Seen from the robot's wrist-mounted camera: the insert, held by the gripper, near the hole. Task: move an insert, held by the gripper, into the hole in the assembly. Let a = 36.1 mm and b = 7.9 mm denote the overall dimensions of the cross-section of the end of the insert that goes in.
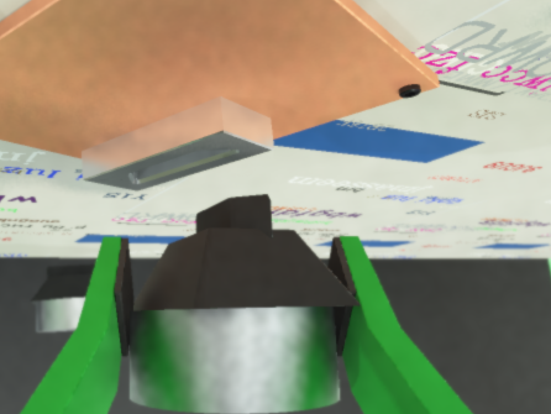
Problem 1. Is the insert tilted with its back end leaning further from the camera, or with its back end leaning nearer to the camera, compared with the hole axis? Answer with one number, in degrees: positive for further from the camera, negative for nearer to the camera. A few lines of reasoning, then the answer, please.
If it were straight, the insert would be seen about 78° from end-on
It's seen about 80° from end-on
Its back end leans 80 - 78 = 2° further from the camera, so its leading end points nearer to the camera
Answer: 2
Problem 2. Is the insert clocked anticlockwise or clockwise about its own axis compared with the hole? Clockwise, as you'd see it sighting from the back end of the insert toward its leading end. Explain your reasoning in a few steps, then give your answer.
Across its leading end, its midline runs from [211, 206] to [238, 207]
Matched to the hole, that would run from [216, 204] to [233, 208]
So it's rolled about 32° anticlockwise
Answer: Anticlockwise
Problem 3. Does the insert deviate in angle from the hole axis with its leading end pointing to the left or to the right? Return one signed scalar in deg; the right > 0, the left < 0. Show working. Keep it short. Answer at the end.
Leading end at [225, 206]
30 mm back along its center line: [229, 328]
If it were straight, that would be at [236, 327]
The difference has a component of 6.7 px to the left
At about 4.14 px/mm, that's 6.7 / 4.14 = 1.6 mm
Its back end leans asin(1.6 / 30) = 3° that way, so its leading end points to the right
Answer: 3
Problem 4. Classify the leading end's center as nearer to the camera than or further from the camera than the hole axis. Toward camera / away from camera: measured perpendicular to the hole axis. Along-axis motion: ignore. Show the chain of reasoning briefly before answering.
Leading end at [225, 206], hole at [174, 166]
Gap along the axis ≈ 14.6 mm
Pushed straight in, it lands at [220, 152]
Its miss has a component of 10.1 px nearer to the camera
Scale that way ≈ 1.11 px/mm
Offset = 10.1 / 1.11 = 9.1 mm
Answer: Nearer
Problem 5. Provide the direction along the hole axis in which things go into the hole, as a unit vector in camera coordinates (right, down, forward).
[-0.07, -0.97, 0.23]
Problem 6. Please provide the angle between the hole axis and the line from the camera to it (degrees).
73°
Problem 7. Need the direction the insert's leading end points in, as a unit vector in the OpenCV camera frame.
[-0.02, -0.98, 0.19]
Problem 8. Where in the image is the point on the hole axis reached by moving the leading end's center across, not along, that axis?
[177, 217]
